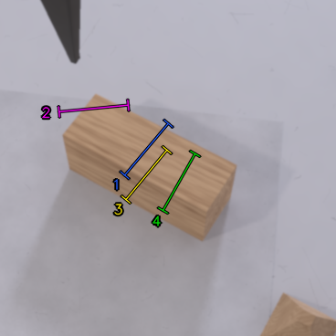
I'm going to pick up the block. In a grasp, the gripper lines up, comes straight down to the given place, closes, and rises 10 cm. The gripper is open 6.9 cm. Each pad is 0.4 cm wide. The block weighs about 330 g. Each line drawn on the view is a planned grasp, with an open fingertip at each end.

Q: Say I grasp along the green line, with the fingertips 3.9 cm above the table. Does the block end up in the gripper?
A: Yes
